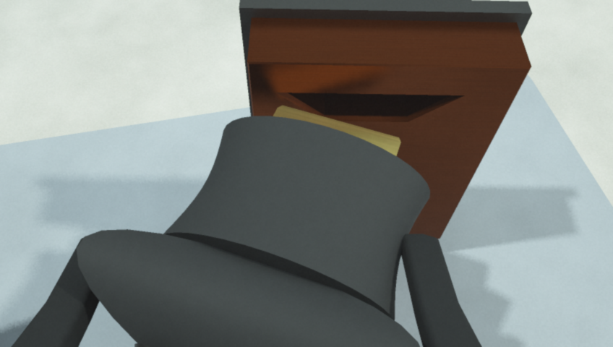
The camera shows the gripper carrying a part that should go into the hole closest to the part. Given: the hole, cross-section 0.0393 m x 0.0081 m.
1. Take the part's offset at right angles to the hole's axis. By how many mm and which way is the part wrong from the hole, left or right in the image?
7.2 mm left
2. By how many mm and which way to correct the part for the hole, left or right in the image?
7.2 mm right
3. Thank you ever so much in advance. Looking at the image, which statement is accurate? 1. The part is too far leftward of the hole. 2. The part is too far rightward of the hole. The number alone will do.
1
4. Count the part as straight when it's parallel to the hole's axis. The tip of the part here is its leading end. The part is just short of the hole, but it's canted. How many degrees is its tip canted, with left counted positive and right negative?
-19.8°
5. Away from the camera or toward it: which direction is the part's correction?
Away from the camera.
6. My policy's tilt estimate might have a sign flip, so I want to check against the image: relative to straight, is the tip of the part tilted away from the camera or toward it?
The tip is tilted away from the camera.
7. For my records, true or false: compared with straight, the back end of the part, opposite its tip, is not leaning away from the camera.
True
